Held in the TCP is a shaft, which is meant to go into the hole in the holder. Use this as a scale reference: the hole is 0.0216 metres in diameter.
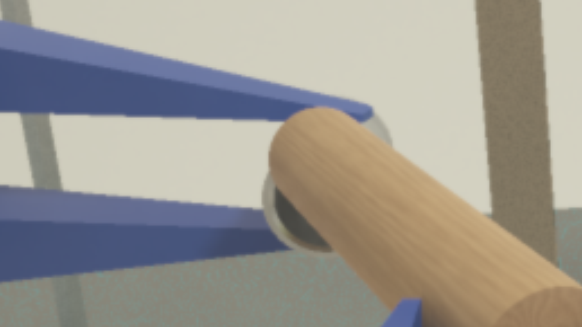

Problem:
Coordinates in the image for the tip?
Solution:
[319, 157]
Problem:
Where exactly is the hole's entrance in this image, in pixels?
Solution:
[324, 201]
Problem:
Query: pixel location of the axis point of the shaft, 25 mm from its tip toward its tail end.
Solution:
[360, 194]
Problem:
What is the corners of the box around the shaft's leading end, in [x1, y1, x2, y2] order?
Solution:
[268, 107, 367, 205]
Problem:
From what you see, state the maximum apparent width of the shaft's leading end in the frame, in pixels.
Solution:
102
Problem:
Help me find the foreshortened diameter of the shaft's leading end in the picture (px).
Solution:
95
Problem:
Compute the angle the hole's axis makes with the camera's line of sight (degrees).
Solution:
18
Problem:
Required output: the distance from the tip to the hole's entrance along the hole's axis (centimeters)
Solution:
0.4
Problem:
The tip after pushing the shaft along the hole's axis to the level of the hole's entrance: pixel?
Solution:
[320, 152]
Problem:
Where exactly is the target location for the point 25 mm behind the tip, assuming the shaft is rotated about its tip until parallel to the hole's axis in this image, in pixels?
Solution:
[309, 192]
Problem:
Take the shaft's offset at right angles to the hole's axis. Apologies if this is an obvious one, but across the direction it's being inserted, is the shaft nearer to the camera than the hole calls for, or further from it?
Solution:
nearer
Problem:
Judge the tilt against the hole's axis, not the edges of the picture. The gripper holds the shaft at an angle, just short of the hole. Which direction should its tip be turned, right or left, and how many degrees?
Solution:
Right, 22 degrees
